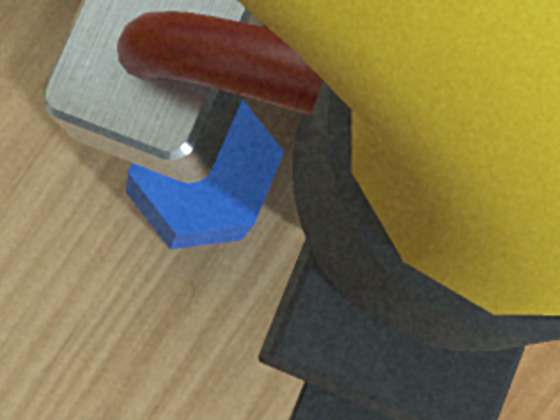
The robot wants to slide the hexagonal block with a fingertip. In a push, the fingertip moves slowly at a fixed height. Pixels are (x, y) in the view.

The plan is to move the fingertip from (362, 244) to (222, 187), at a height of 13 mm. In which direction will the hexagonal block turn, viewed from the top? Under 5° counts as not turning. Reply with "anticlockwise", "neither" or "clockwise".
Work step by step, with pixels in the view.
In the view, it goes mostly left.
The center of mass is at (201, 172). Projected to the push's height, it's at (199, 177).
The push's line passes through the center of mass.
Pushing left, through the center of mass, slides it with almost no turn.
Answer: neither
